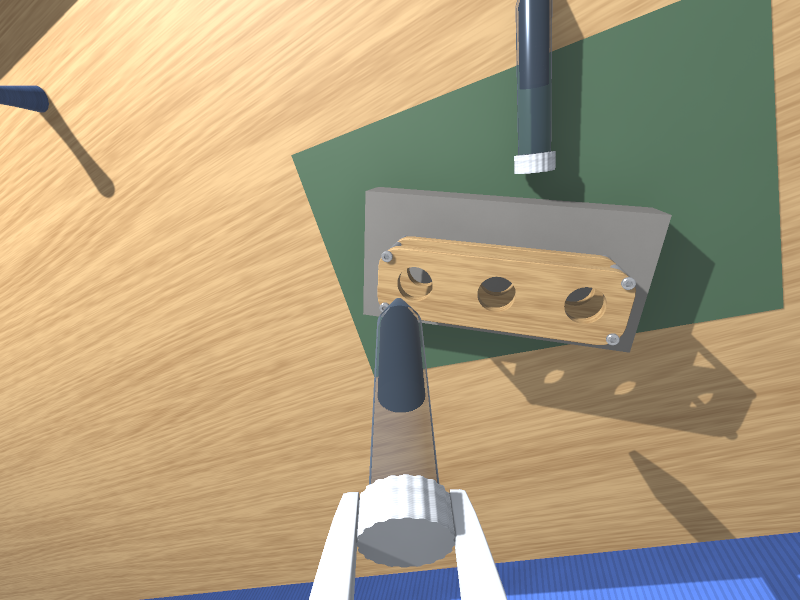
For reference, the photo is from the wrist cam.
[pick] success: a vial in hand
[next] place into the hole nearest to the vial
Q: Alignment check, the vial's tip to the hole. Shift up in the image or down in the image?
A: Down
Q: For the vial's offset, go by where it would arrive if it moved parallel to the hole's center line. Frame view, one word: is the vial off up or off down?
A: up
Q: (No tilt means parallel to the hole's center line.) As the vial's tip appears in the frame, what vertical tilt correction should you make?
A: Tip tilted down
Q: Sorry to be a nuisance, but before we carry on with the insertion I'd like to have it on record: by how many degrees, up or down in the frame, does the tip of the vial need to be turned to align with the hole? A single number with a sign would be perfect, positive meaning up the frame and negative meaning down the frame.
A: -12°
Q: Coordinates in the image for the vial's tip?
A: (398, 302)
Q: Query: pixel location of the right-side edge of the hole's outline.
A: (432, 285)
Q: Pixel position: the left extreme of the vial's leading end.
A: (393, 302)
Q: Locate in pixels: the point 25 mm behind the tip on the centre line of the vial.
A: (399, 332)
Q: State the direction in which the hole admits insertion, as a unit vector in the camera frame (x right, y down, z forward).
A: [0.23, -0.35, 0.91]
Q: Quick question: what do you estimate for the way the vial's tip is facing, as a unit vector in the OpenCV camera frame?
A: [-0.01, -0.55, 0.84]
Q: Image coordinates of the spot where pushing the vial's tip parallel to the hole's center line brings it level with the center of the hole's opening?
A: (415, 277)
